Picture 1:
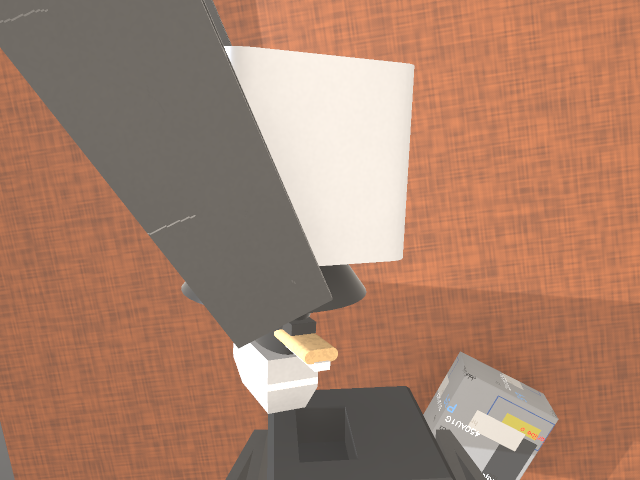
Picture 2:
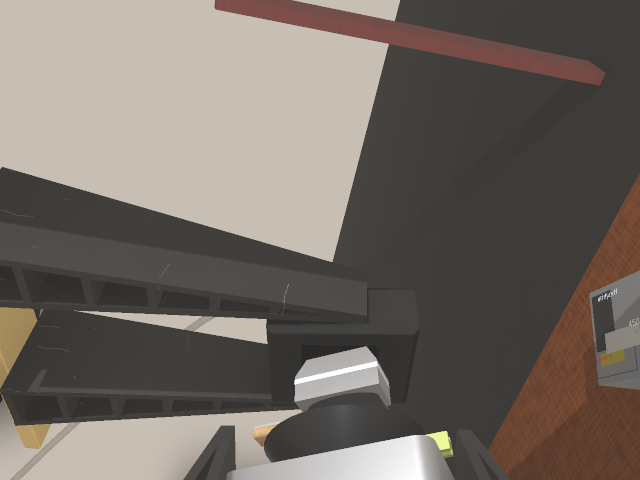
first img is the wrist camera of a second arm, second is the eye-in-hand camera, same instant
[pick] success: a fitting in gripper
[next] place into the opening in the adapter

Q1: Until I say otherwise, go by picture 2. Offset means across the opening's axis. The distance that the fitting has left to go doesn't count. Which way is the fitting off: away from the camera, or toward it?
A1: toward

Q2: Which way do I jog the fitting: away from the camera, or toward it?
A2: away

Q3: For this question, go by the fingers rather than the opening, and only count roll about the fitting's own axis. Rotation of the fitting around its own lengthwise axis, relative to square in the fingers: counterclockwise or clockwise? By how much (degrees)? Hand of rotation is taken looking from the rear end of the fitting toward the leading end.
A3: counterclockwise, 21°

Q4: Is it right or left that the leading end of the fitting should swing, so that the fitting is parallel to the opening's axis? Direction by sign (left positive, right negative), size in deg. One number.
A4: -1

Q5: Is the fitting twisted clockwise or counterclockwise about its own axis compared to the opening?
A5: counterclockwise

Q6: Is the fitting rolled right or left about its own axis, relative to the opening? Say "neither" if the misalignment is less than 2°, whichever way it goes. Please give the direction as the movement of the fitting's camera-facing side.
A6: left

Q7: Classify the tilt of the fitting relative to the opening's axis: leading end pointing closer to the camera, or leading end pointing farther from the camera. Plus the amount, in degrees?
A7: closer, 3°

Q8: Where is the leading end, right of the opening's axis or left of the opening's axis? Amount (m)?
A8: right, 0.0004 m

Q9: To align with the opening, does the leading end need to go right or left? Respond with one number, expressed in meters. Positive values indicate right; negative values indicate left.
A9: -0.0004
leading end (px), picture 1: [272, 394]
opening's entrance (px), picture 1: [324, 431]
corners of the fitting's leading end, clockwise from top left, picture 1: [242, 382], [276, 377], [305, 407], [268, 413]
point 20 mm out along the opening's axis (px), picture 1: [323, 344]
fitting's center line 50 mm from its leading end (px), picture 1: [278, 156]
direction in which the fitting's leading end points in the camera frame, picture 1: [-0.04, 0.98, 0.17]
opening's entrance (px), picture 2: [339, 358]
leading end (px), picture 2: [341, 361]
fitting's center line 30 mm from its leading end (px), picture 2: [346, 474]
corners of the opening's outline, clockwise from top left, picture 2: [299, 345], [380, 345], [377, 371], [300, 370]
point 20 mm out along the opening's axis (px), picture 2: [341, 421]
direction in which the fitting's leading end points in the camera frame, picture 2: [-0.03, -0.69, 0.72]
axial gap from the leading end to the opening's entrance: 0.0093 m
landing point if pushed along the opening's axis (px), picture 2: [340, 333]
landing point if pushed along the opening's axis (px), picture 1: [273, 434]

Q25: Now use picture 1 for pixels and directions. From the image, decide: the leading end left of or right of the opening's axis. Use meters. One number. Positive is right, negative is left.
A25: -0.0109

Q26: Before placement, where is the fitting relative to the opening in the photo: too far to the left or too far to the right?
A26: It's too far to the left.
